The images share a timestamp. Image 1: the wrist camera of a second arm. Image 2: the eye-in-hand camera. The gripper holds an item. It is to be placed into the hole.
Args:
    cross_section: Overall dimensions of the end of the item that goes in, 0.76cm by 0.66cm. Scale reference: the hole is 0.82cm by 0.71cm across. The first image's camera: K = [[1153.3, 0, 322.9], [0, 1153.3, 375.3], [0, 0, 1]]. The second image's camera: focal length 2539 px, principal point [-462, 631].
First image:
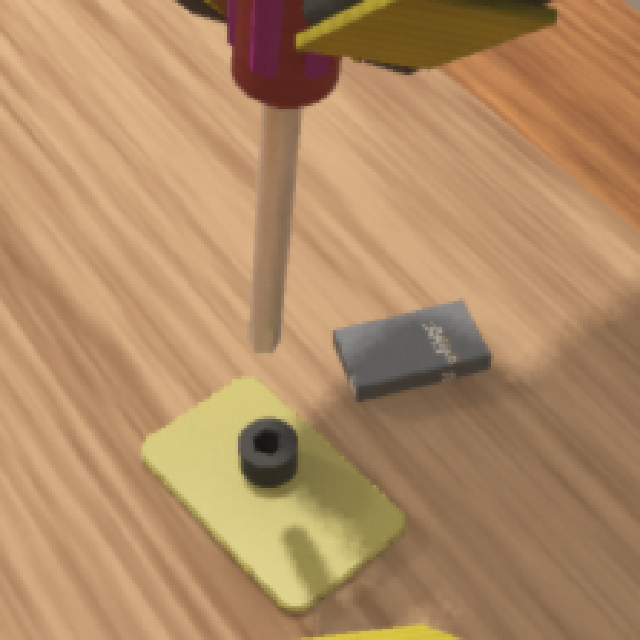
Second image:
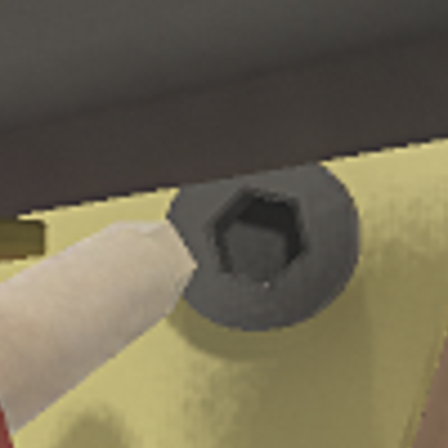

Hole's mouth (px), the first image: [268, 441]
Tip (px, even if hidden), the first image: [263, 342]
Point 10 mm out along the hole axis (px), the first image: [266, 419]
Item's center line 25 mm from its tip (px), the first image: [269, 276]
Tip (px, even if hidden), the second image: [144, 266]
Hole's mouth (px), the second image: [256, 238]
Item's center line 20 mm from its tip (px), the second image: [89, 302]
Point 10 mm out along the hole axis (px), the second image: [243, 236]
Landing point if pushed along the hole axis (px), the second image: [222, 271]
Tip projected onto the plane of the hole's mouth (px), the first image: [270, 454]
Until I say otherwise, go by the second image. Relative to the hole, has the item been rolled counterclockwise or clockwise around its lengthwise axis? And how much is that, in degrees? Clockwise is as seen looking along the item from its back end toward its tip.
16° counterclockwise
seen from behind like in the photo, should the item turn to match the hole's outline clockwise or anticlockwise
clockwise
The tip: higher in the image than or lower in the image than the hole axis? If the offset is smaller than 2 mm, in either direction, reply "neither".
Lower
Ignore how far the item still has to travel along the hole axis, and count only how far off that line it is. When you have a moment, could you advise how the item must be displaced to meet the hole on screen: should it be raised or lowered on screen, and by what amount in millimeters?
Raised, 2.9 mm
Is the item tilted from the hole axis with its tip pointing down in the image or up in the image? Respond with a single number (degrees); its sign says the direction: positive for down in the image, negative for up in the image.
-7
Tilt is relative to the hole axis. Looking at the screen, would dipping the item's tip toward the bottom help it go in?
Yes
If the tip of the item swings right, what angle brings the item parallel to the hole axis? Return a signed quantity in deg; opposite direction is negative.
-1
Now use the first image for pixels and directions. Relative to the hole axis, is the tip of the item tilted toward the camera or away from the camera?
Away
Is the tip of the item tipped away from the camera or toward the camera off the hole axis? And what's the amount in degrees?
6° away
